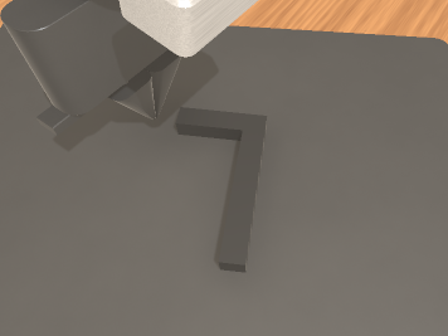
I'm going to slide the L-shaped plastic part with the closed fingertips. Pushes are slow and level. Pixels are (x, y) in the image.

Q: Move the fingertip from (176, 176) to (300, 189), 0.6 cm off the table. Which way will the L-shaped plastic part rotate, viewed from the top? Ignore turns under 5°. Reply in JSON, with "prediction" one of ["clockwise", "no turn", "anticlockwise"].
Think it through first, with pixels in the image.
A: In the image, it goes mostly right.
The center of mass is at (235, 166).
The push's line passes below the center of mass.
Pushing right, below the center of mass, turns it counterclockwise.
Answer: {"prediction": "anticlockwise"}
